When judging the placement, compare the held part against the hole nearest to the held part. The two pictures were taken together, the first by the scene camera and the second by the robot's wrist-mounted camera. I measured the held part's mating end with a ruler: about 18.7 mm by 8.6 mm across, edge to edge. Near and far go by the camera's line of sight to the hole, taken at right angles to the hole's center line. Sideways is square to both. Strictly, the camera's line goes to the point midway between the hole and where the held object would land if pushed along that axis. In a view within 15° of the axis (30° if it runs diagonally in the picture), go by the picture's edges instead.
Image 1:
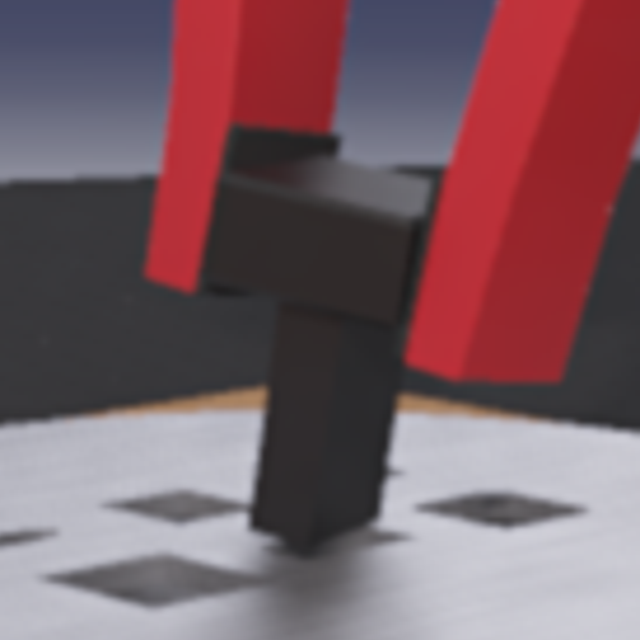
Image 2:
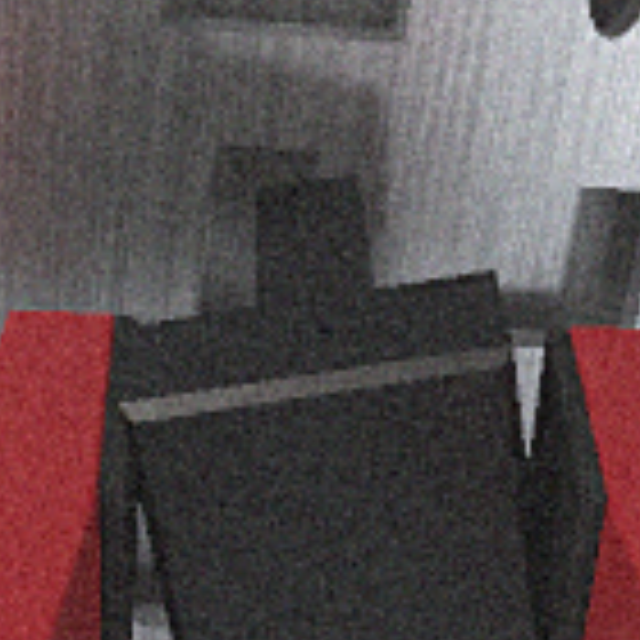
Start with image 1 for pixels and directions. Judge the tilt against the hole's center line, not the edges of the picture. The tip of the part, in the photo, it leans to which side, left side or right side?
left
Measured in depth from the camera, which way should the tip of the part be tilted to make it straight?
Toward the camera
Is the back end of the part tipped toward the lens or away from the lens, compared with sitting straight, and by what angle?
Toward the lens, 3.6°
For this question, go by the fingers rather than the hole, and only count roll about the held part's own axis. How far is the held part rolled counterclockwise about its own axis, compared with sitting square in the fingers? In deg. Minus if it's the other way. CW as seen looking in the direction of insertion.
11.6
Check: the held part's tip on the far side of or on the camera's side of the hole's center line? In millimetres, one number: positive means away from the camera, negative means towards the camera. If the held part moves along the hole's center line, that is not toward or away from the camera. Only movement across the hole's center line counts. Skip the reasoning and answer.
5
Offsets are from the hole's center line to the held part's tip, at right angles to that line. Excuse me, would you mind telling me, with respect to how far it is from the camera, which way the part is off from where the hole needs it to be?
Too far from the camera
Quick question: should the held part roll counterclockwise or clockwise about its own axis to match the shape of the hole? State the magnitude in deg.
16.4° clockwise
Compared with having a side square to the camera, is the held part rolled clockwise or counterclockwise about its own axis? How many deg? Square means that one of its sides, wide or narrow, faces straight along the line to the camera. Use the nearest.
26.4° clockwise
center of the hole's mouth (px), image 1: (338, 542)
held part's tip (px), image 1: (314, 525)
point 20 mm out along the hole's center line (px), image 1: (341, 376)
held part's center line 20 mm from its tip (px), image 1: (338, 365)
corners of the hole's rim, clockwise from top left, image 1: (255, 548), (366, 525), (420, 537), (308, 560)
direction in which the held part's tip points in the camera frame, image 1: [-0.14, 0.96, 0.24]
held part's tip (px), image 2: (323, 280)
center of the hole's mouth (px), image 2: (256, 253)
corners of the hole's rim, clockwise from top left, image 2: (216, 143), (322, 150), (294, 356), (193, 352)
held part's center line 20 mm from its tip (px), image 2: (332, 393)
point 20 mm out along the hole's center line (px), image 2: (294, 355)
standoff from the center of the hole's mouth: 1 mm
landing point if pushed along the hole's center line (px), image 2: (321, 277)
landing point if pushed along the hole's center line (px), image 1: (314, 532)
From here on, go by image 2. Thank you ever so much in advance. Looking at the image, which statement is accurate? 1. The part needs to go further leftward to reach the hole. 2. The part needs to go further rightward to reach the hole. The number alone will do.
1
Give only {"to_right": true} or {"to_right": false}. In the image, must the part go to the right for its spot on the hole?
{"to_right": false}
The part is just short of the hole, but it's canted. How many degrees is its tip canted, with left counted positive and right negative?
-8.2°
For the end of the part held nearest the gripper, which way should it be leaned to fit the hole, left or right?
right
